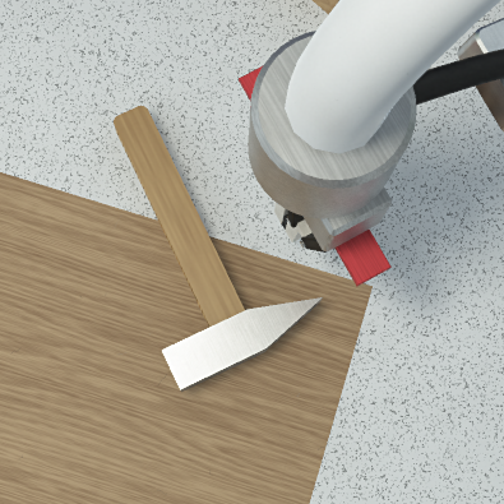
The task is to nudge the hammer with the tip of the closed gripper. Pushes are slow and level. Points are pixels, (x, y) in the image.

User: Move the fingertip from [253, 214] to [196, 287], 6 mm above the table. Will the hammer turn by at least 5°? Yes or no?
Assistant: Yes
